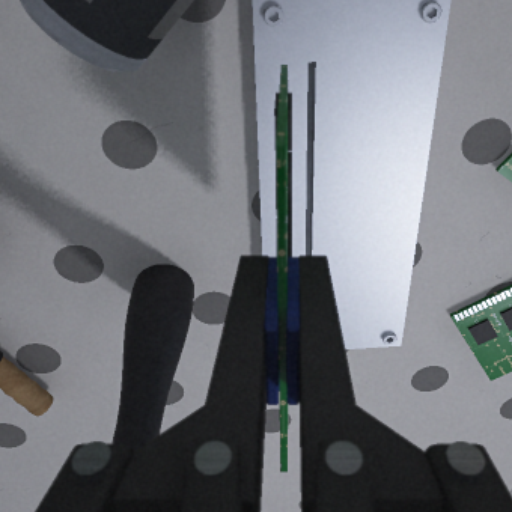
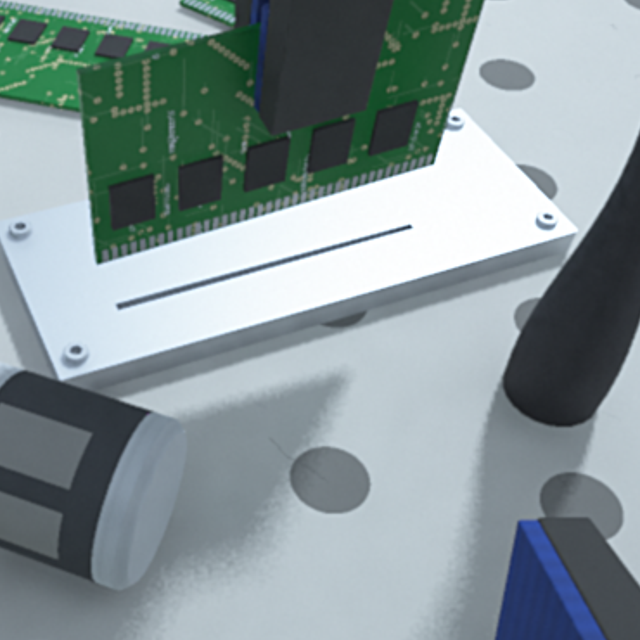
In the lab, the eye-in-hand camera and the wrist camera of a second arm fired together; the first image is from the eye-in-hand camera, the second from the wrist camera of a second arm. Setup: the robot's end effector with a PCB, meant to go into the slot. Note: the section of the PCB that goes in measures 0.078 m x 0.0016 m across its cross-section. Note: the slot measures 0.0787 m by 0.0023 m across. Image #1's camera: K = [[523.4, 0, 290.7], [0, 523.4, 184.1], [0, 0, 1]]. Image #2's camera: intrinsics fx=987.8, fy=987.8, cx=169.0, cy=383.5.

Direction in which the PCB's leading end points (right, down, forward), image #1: [0.00, -0.46, 0.89]
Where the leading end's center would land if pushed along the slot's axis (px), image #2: (259, 300)
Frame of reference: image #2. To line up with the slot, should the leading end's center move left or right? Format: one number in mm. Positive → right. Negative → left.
1.6
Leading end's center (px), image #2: (270, 211)
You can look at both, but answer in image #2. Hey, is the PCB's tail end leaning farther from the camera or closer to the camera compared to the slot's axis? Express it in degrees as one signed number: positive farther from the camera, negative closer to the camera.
-5.6
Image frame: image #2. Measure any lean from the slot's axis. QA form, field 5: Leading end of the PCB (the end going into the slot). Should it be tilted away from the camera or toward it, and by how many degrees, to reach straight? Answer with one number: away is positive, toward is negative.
-5.6°
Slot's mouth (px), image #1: (309, 182)
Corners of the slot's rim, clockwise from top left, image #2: (119, 302), (406, 223), (411, 229), (122, 309)
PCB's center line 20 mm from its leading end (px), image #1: (284, 253)
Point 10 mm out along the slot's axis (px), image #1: (313, 199)
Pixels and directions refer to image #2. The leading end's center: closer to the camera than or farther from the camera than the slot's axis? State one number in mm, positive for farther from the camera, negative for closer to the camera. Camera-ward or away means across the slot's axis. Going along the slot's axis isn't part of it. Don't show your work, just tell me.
-12.4
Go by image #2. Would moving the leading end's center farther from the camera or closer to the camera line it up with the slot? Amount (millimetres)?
12.4 mm farther
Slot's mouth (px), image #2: (270, 264)
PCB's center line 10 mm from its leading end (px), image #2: (274, 177)
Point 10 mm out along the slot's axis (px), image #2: (275, 233)
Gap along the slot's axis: 27.0 mm
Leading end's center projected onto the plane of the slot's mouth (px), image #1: (278, 162)
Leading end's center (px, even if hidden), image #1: (285, 210)
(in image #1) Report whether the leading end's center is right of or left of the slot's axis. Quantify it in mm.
8.5 mm left
